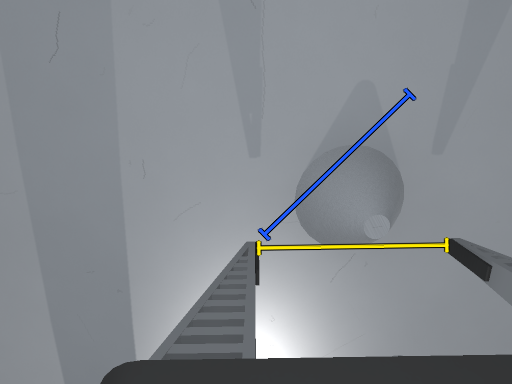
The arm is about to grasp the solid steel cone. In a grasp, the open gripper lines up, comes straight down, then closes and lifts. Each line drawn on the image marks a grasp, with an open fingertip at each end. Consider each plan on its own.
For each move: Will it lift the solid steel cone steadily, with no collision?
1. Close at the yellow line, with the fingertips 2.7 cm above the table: No.
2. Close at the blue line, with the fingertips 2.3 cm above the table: No.
